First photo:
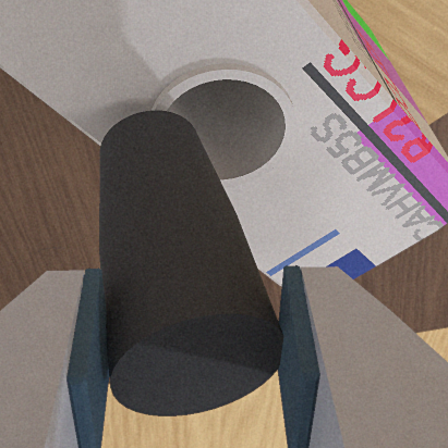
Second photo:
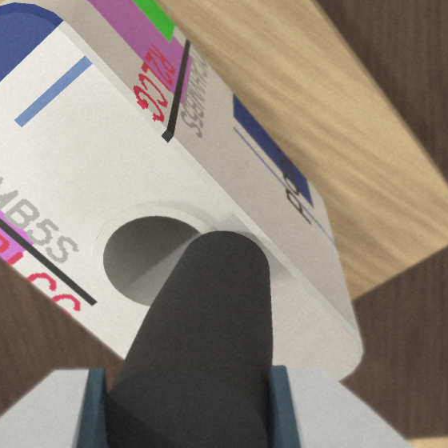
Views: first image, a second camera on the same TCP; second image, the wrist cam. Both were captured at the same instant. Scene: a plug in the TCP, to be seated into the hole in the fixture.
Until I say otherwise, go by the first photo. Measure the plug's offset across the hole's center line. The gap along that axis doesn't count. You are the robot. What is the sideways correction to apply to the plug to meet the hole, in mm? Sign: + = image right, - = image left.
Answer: +12.2 mm

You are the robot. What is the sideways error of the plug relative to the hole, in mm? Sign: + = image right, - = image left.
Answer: -12.2 mm

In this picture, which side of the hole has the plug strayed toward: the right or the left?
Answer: It has strayed toward the left.

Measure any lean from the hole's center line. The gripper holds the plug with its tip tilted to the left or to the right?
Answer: The tip is tilted to the left.

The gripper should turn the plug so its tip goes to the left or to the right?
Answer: So the tip goes to the right.

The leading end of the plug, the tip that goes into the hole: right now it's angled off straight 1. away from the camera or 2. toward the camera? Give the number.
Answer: 2
